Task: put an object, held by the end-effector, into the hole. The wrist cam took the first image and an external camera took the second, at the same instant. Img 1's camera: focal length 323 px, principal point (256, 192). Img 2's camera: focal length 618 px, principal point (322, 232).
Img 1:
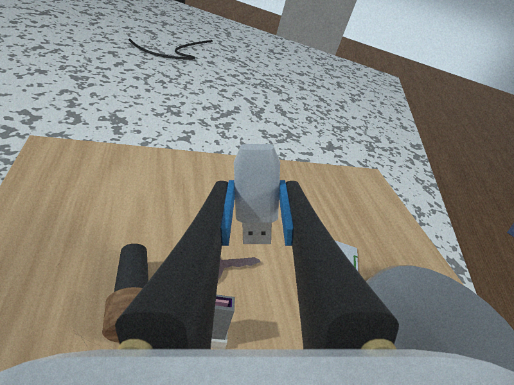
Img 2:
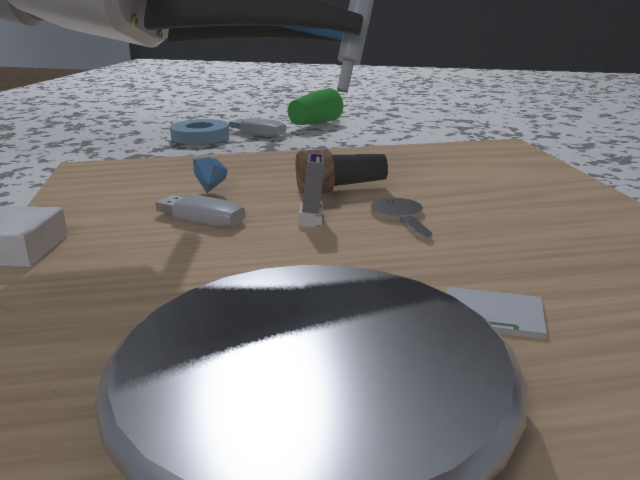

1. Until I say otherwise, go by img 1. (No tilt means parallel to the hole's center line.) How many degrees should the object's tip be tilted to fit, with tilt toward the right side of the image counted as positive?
-15°
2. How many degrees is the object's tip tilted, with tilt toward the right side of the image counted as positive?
15°
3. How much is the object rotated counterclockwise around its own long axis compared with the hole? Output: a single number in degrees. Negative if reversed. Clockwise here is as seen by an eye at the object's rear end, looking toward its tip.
-3
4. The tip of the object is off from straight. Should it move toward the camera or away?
away
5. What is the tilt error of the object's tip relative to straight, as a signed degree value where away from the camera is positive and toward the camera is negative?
-3°
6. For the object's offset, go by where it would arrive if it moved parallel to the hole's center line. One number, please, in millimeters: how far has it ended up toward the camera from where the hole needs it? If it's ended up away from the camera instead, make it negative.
-9.8 mm
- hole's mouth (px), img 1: (218, 301)
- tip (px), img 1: (256, 241)
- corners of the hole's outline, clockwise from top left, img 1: (205, 294), (232, 298), (231, 307), (204, 304)
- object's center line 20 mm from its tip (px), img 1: (256, 200)
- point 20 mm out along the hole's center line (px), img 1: (226, 271)
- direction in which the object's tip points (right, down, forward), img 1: [0.00, 0.89, 0.47]
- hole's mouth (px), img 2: (316, 158)
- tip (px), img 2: (342, 90)
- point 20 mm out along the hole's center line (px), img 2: (320, 113)
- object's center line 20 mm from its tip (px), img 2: (353, 41)
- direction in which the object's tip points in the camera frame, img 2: [-0.21, 0.97, 0.15]
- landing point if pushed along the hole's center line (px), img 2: (333, 166)
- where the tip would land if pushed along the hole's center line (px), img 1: (240, 290)
